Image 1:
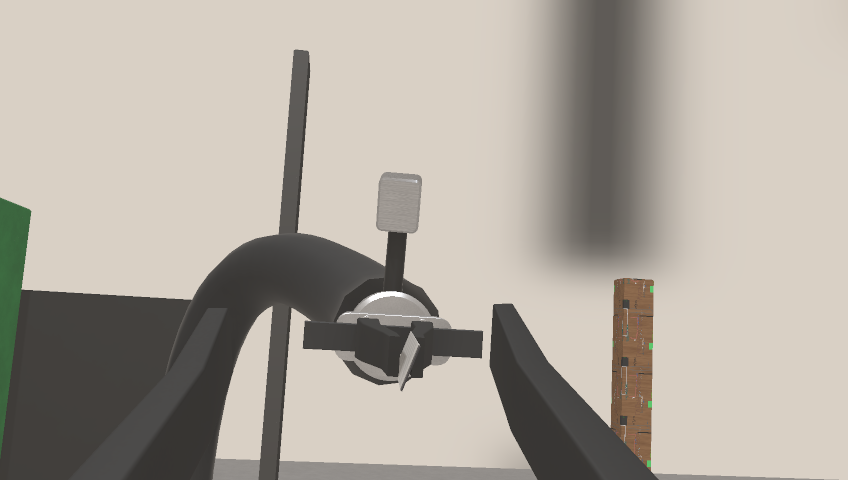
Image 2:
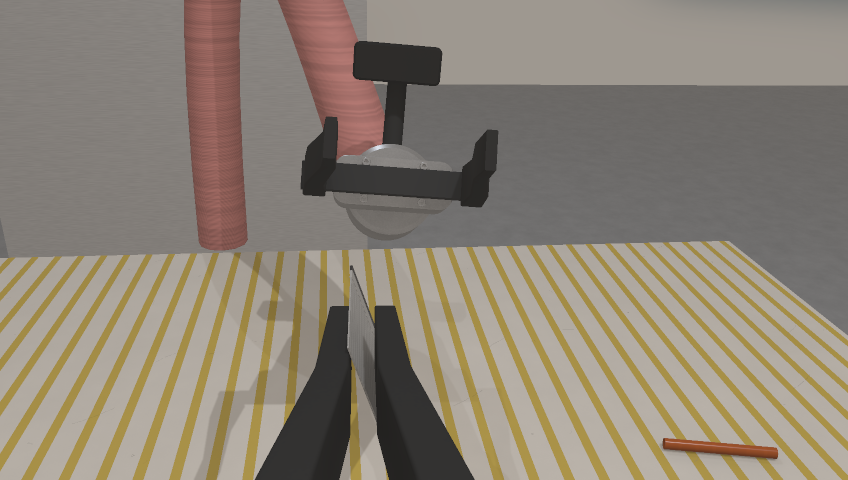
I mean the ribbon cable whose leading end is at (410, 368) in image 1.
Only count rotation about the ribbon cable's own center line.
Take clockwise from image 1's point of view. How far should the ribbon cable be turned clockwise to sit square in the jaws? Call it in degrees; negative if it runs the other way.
-19

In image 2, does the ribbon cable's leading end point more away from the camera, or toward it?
Away

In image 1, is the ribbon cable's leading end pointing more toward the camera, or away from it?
Toward
